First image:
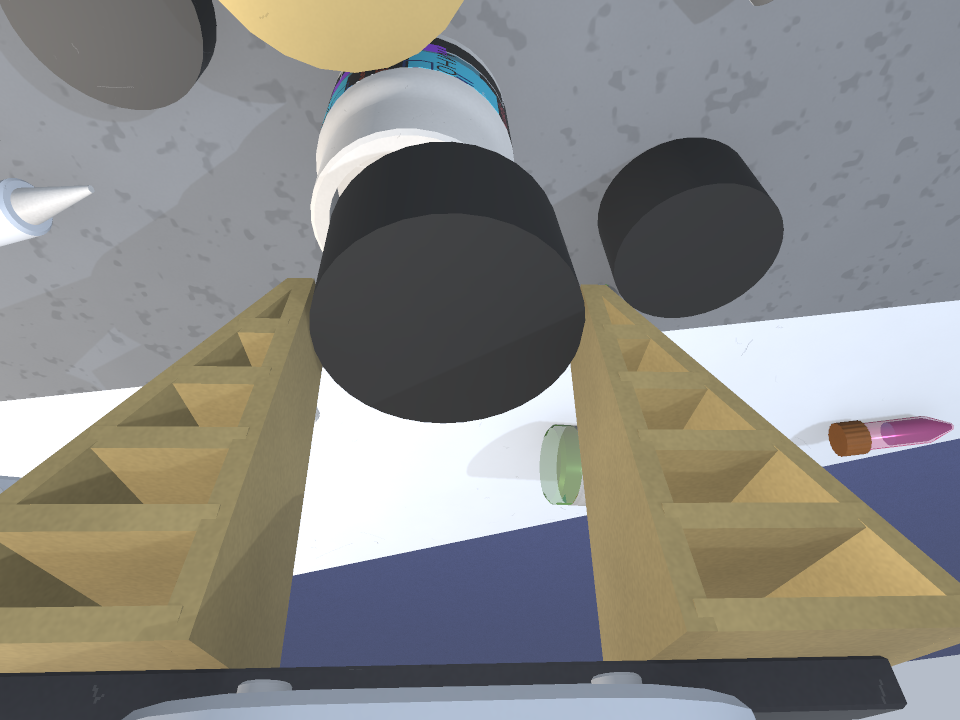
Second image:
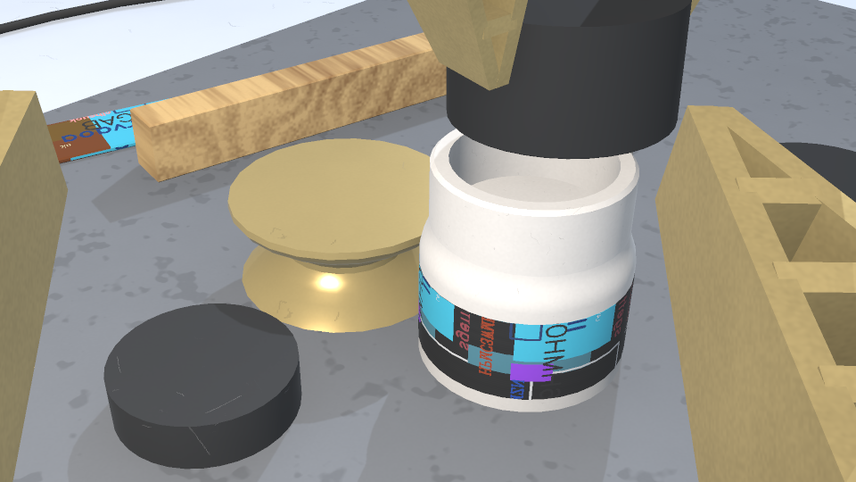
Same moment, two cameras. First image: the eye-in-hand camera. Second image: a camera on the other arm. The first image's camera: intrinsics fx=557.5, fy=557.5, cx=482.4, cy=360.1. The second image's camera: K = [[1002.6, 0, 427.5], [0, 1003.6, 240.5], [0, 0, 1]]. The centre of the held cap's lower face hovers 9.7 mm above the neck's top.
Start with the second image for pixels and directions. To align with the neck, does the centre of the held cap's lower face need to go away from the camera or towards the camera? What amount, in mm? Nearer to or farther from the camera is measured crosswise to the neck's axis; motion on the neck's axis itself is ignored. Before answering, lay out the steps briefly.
The second image: leading end at (560,112), neck at (534,158)
The first image: leading end at (445,254), neck at (414,229)
Let g be the gap along the axis, d the offset away from the second image's camera, and s the offset to the right in the second image
s ≈ 5.1 mm
In the second image it looks 11.0 mm out along the axis: 0.88 g + 0.47 d - 0.01 s = 11.0
In the first image it looks 5.1 mm out along the axis: 0.57 g - 0.6 d + 0.56 s = 5.1
Solving: g = 9.7 mm, d = 5.4 mm
Answer: Towards, 5.4 mm

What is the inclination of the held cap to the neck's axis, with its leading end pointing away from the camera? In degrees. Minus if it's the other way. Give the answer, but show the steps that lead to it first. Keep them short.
Leading end at (560,112)
20 mm back along its center line: (565,27)
If it were straight, that would be at (568,29)
The difference has a component of 2.0 px away from the camera
At about 1.64 px/mm, that's 2.0 / 1.64 = 1.2 mm
Its tail end leans asin(1.2 / 20) = 3° that way, so its leading end points towards the camera
Answer: -3

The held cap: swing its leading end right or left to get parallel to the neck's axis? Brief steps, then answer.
Leading end at (560,112)
20 mm back along its center line: (565,27)
If it were straight, that would be at (568,29)
The difference has a component of 2.8 px left
At about 4.58 px/mm, that's 2.8 / 4.58 = 0.6 mm
Its tail end leans asin(0.6 / 20) = 2° that way, so its leading end points right
Answer: Left

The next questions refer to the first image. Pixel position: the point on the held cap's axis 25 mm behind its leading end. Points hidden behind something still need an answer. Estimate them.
(449,325)

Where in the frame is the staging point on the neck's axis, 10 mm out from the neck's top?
(412,254)

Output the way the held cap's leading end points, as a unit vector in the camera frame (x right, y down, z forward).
[-0.08, -0.69, 0.72]

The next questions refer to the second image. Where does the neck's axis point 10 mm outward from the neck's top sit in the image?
(537,119)

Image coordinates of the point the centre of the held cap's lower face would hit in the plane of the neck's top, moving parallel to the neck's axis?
(556,149)

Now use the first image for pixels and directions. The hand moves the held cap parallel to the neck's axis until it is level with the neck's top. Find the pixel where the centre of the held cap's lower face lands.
(445,230)

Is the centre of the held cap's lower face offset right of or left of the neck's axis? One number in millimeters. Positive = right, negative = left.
7.4

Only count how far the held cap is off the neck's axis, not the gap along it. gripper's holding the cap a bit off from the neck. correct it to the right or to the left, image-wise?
to the left
